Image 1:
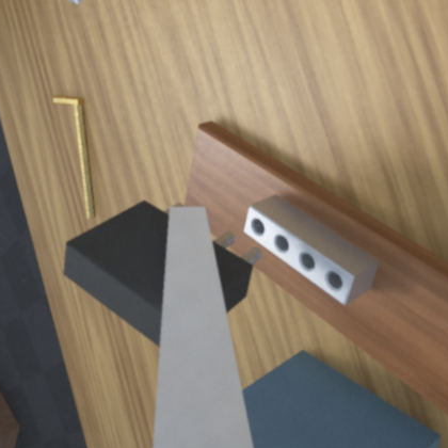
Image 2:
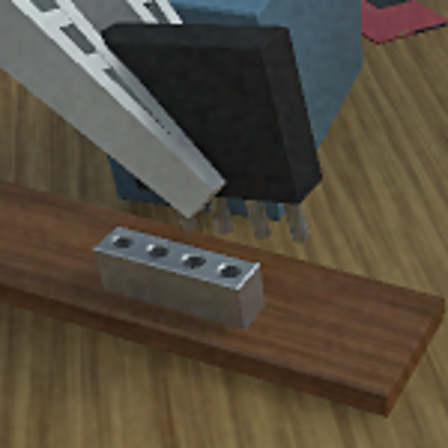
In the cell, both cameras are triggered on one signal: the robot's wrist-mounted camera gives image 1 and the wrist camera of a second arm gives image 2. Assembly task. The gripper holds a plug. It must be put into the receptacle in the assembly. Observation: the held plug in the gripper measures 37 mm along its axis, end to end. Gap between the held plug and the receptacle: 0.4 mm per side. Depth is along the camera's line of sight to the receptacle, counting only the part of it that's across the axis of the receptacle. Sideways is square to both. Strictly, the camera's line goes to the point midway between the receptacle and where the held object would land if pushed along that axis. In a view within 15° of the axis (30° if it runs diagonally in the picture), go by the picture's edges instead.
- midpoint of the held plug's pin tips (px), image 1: (217, 229)
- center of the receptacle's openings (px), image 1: (293, 252)
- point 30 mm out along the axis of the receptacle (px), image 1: (206, 297)
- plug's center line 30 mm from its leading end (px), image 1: (137, 283)
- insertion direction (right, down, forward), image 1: [0.76, -0.15, 0.64]
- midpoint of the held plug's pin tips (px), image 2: (244, 232)
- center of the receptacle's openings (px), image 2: (175, 255)
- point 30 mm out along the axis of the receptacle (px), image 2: (145, 115)
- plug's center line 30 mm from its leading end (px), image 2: (196, 74)
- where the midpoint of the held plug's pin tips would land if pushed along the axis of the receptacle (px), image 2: (250, 275)
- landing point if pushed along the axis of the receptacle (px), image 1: (244, 218)
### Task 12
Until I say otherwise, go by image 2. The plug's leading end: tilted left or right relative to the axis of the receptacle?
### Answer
right
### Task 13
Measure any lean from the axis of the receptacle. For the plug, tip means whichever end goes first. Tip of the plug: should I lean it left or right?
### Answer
Left.
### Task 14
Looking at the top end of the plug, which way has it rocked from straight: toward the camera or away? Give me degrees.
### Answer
Away from the camera, 6°
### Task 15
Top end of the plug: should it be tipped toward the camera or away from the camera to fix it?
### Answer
toward
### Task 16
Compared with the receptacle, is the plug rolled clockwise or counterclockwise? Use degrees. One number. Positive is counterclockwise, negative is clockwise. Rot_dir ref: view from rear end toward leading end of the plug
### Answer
0
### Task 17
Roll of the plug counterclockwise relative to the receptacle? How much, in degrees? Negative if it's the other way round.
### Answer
0
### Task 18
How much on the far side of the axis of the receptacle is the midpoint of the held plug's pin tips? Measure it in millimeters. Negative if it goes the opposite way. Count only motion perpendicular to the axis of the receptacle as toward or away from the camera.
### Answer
-10
